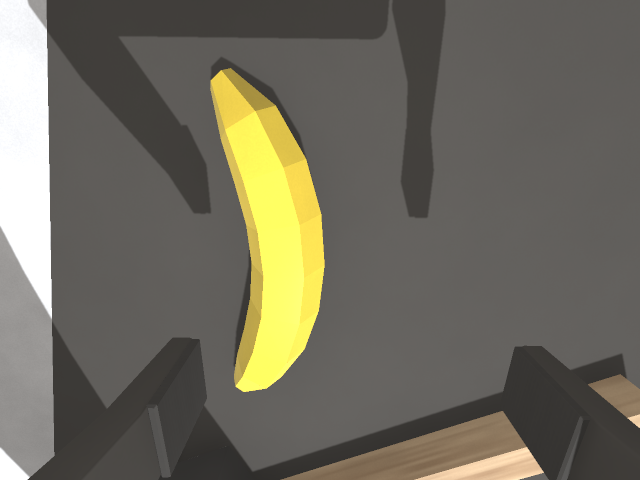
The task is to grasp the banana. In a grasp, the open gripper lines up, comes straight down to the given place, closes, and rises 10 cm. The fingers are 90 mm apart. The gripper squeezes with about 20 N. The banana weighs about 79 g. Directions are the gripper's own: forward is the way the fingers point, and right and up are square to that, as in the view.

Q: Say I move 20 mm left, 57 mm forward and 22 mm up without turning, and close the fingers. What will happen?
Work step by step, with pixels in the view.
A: Open fingertips: (205, 239) and (400, 243)
Their height above the table: 7 mm
Way in: clear.
The fingers overlap it by 21 mm from their tips.
Width at the pads: 32 mm
Once gripped, the pads press on it about 5° from head-on.
Weight: about 79 g
Center of mass: (274, 262), 8 mm horizontally from the middle of where it's gripped
The pads can hold that.
Answer: It's held firmly, and lifts cleanly.
